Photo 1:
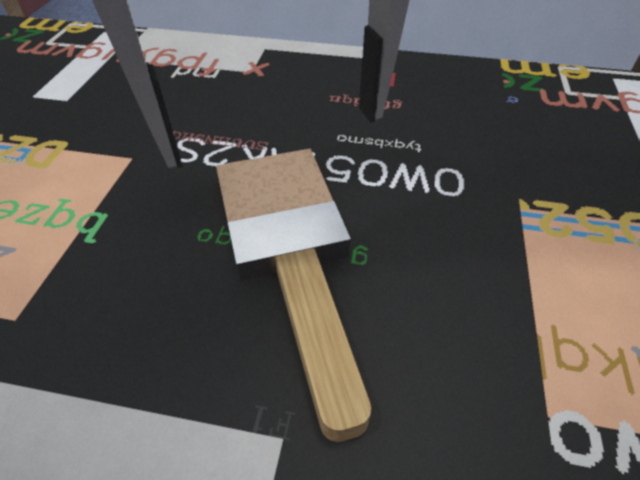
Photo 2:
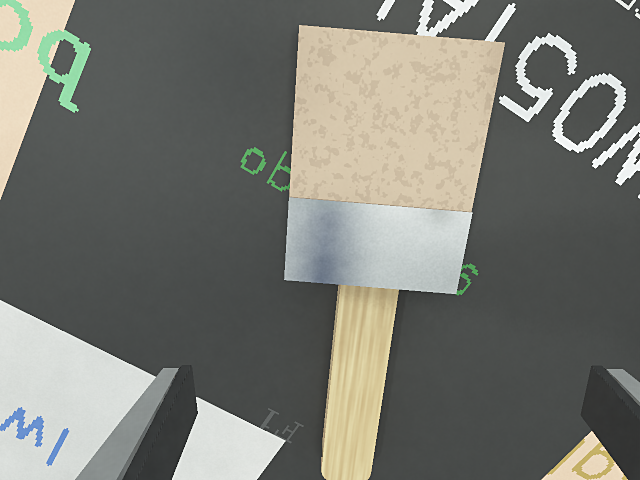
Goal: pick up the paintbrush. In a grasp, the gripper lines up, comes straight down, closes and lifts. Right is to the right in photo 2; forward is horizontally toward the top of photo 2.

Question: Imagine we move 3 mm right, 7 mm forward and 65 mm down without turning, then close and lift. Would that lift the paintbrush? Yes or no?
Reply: Yes

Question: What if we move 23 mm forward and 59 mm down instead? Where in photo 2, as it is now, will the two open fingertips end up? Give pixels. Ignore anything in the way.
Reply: (245, 190) and (492, 188)

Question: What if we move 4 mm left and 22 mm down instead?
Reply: (204, 325) and (513, 325)

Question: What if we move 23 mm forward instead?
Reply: (182, 271) and (612, 269)

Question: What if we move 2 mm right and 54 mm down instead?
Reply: (255, 270) and (496, 270)

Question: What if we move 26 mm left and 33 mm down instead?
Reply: (130, 303) and (410, 303)
